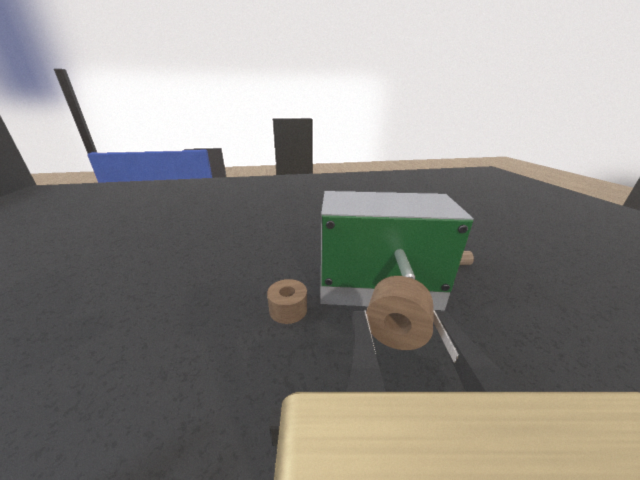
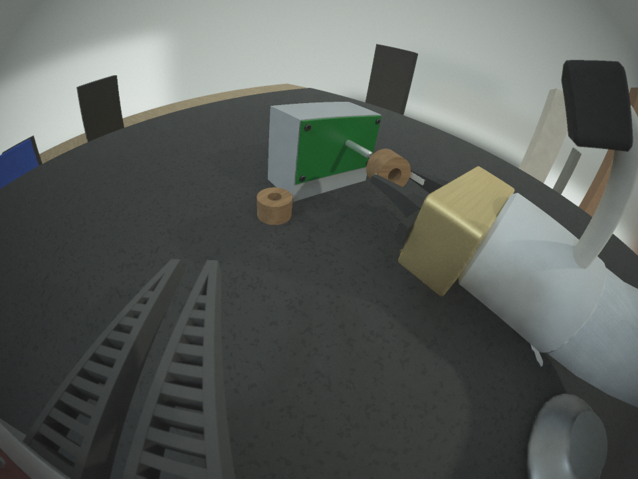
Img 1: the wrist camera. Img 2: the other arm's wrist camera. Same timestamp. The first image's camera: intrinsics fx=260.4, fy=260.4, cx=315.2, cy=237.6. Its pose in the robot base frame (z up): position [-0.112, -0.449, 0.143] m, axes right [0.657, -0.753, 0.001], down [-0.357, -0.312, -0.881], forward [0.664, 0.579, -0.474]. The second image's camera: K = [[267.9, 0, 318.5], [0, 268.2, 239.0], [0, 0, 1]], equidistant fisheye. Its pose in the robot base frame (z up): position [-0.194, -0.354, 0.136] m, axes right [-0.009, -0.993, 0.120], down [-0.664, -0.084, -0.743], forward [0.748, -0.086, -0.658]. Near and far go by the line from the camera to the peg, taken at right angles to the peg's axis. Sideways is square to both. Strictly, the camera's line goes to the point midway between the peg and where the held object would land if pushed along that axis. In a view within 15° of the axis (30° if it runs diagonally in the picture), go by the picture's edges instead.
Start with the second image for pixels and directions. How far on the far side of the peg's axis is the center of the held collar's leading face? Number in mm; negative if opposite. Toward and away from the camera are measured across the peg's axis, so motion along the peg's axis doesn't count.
-9.1

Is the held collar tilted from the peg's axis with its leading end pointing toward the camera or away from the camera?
Away
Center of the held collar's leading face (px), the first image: (401, 300)
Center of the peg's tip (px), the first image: (409, 279)
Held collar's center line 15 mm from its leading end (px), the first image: (398, 319)
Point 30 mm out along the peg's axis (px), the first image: (425, 318)
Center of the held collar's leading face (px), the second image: (382, 165)
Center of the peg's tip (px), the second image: (370, 155)
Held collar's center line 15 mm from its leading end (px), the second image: (392, 173)
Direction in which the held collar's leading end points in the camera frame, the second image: [-0.33, -0.60, 0.73]
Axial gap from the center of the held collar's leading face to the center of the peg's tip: 20.9 mm
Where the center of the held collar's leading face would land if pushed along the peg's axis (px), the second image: (363, 154)
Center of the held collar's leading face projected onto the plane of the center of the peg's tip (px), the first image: (393, 276)

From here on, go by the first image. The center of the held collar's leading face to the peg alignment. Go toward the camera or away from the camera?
Away

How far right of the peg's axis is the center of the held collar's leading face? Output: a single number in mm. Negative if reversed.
-7.7
